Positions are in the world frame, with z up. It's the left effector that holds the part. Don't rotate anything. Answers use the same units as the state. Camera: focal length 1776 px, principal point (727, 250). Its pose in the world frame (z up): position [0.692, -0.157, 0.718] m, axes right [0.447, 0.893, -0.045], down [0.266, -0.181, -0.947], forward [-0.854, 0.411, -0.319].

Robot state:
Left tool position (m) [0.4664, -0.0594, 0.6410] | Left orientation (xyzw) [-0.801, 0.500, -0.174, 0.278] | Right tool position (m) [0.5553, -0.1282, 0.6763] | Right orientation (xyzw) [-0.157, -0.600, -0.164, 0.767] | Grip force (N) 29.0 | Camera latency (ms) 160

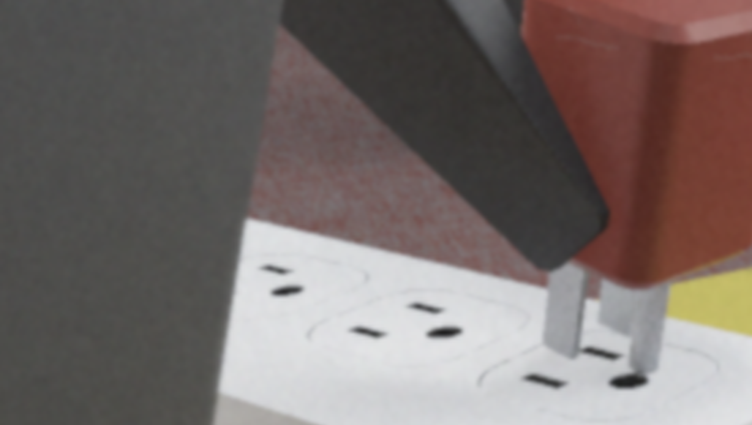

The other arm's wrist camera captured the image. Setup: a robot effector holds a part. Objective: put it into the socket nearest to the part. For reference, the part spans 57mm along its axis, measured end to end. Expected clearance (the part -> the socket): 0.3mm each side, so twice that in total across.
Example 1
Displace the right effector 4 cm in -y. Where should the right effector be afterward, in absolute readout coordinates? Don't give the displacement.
[0.5553, -0.1682, 0.6763]
